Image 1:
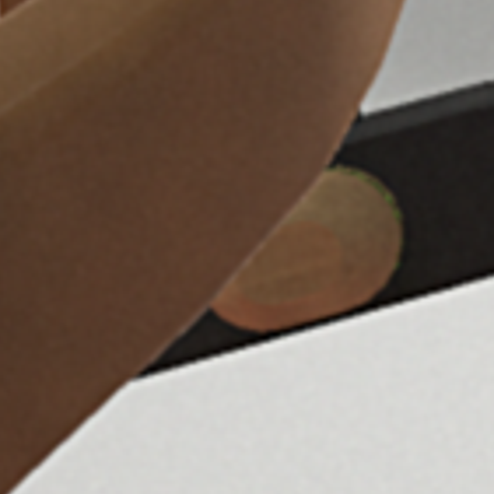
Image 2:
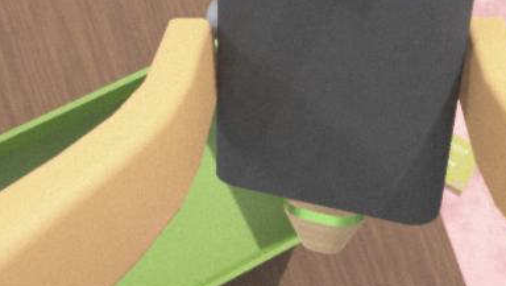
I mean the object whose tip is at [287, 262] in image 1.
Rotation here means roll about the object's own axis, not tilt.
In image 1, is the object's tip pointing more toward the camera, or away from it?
Toward

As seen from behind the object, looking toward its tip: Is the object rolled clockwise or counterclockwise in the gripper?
Clockwise
